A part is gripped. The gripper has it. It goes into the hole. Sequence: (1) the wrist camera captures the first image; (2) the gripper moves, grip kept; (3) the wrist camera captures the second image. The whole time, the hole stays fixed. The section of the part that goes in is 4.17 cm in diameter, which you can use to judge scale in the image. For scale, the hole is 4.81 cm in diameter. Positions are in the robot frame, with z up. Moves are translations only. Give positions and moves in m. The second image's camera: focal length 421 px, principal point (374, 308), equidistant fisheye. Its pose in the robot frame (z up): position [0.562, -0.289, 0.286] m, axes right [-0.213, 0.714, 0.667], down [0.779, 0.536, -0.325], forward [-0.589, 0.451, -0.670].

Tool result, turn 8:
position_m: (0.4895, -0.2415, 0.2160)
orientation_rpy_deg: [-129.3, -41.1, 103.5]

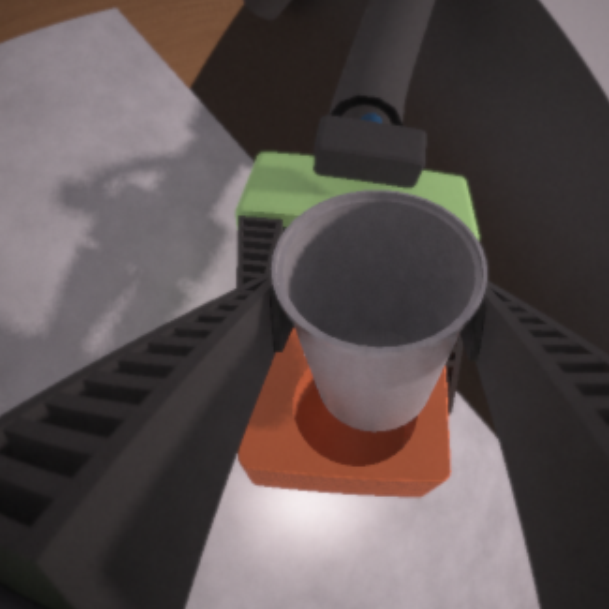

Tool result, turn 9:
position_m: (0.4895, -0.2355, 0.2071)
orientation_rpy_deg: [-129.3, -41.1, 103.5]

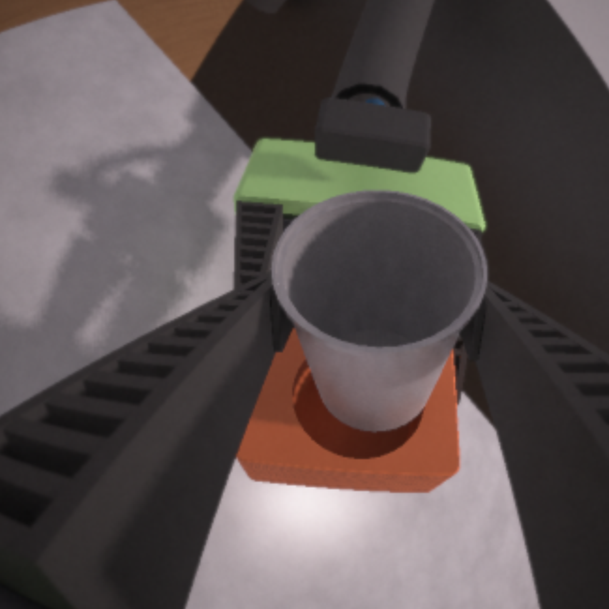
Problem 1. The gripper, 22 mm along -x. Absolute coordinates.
(0.4675, -0.2355, 0.2071)
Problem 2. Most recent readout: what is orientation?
[-129.3, -41.1, 103.5]
